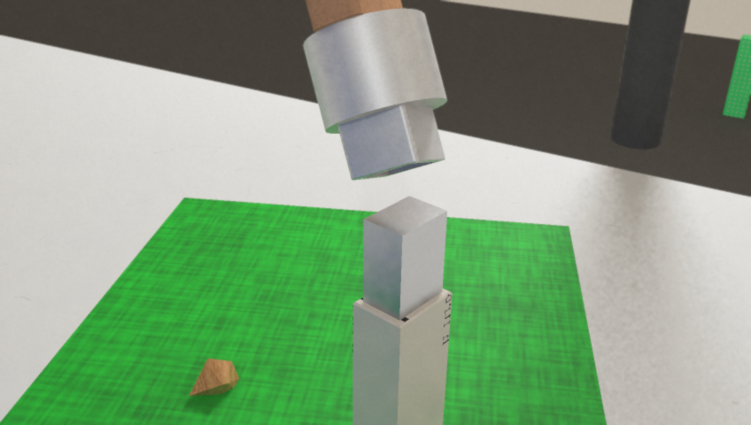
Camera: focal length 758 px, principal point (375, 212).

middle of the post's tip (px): (406, 214)
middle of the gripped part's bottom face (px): (400, 169)
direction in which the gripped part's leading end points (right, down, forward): [0.25, 0.97, -0.01]
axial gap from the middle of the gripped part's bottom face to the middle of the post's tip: 16 mm
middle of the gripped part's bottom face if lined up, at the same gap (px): (407, 165)
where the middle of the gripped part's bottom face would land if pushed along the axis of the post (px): (398, 219)
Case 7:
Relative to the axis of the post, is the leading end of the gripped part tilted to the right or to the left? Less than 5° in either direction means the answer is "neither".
right
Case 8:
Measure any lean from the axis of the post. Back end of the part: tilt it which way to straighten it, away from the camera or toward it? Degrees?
Toward the camera, 28°
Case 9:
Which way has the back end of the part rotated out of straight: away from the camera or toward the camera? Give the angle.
Away from the camera, 28°
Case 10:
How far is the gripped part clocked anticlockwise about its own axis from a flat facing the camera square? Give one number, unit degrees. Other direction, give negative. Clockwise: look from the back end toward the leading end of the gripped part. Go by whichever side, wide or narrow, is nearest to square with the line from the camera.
-19
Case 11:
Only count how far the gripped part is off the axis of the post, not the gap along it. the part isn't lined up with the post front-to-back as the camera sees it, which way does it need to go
back, away from the camera
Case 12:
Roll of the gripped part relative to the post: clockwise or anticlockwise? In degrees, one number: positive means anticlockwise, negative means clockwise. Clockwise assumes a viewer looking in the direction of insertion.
23
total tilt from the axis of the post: 32°
